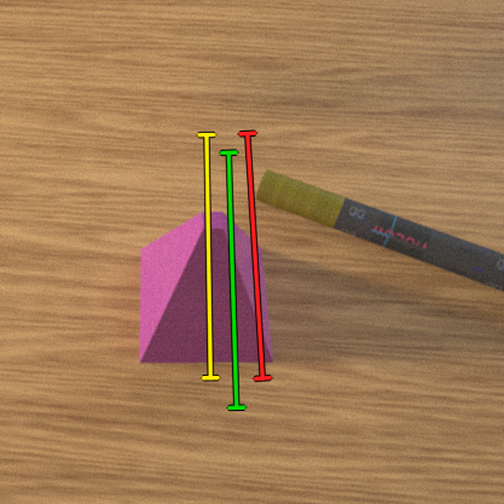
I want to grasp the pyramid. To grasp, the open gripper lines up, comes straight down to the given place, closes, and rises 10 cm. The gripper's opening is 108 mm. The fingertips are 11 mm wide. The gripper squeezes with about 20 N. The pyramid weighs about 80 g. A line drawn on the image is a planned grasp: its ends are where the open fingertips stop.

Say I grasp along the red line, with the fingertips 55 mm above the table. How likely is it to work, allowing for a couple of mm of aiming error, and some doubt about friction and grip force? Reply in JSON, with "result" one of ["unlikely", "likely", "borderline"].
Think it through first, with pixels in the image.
Open fingertips: (262, 378) and (247, 133)
Way in: clear.
Between the pads: nothing. They close 2 mm to the side of it.
Answer: {"result": "unlikely"}
